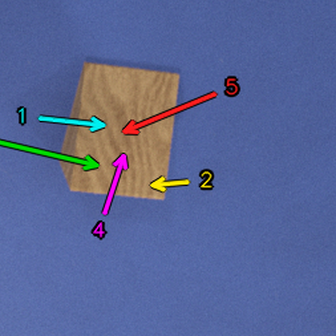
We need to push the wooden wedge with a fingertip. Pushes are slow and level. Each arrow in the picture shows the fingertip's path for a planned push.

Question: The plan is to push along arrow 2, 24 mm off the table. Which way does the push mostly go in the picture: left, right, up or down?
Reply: left

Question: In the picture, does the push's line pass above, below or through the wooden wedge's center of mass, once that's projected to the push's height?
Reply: Below it

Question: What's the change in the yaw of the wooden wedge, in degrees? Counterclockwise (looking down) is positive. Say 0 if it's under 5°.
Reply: -8
